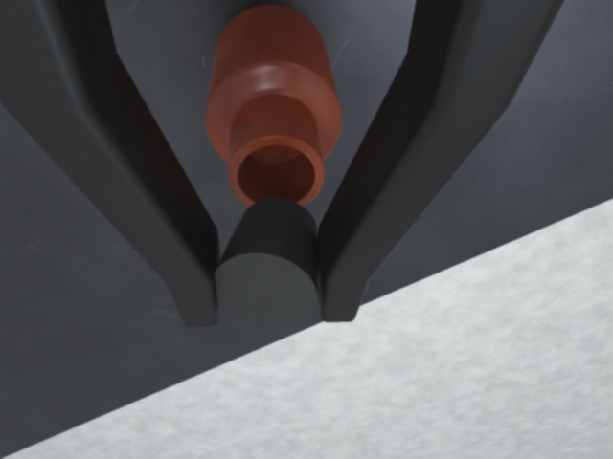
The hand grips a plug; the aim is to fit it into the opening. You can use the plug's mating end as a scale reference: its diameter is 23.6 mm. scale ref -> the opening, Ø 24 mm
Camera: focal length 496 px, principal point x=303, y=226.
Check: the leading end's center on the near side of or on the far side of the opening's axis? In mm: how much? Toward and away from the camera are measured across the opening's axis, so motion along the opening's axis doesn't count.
0.2 mm to the near side
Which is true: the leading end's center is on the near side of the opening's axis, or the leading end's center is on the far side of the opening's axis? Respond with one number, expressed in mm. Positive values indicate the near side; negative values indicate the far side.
0.2
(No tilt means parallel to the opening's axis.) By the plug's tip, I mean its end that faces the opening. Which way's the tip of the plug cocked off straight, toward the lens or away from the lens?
Away
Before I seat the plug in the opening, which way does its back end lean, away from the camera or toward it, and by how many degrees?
Toward the camera, by 5 degrees.
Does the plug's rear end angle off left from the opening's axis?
yes
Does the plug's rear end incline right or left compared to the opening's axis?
left
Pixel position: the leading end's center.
x=279, y=229
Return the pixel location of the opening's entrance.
x=276, y=177
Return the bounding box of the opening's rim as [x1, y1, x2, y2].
[237, 145, 315, 207]
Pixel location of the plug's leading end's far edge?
x=279, y=258
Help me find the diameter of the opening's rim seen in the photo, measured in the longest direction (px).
78
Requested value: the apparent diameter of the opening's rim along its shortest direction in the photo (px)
62
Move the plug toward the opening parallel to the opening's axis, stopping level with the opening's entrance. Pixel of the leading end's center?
x=276, y=177
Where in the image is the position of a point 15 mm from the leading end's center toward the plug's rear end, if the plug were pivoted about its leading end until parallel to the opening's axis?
x=280, y=270
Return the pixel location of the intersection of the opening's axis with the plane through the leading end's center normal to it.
x=278, y=230
